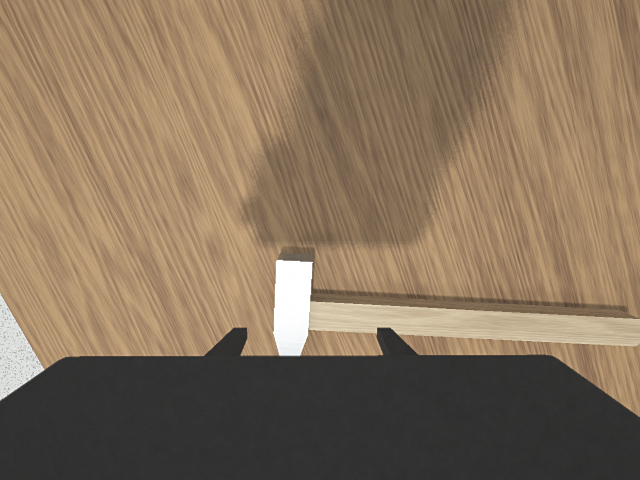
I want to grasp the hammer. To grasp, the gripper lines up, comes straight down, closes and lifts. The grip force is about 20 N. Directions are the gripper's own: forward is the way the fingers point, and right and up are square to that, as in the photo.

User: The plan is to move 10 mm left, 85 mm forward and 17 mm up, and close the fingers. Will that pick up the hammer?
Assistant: No
